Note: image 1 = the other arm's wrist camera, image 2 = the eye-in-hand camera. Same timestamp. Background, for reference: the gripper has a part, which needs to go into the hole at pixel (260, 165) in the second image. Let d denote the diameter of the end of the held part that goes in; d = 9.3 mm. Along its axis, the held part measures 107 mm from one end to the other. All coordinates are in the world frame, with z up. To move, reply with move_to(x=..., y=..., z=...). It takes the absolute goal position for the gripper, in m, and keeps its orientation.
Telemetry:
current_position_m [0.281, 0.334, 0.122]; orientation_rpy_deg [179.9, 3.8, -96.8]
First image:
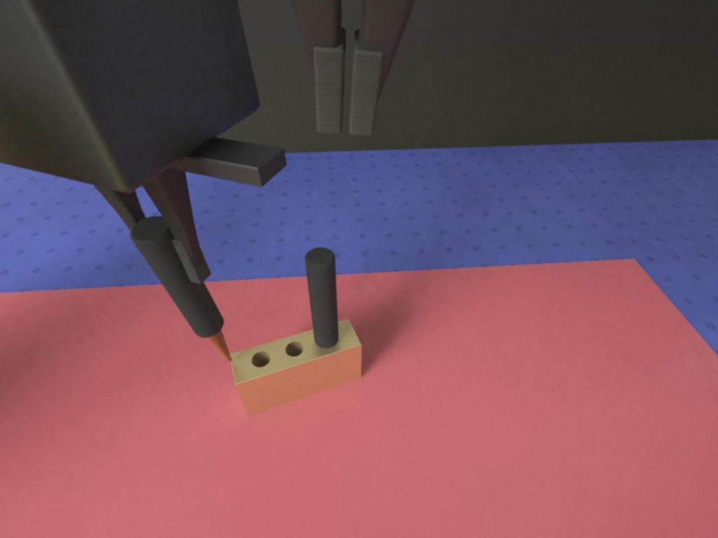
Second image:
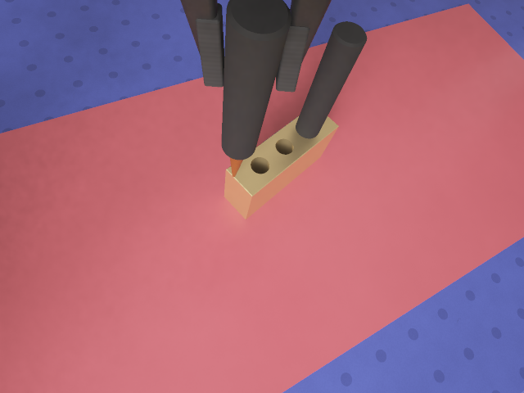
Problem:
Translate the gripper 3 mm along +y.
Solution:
move_to(x=0.281, y=0.337, z=0.122)
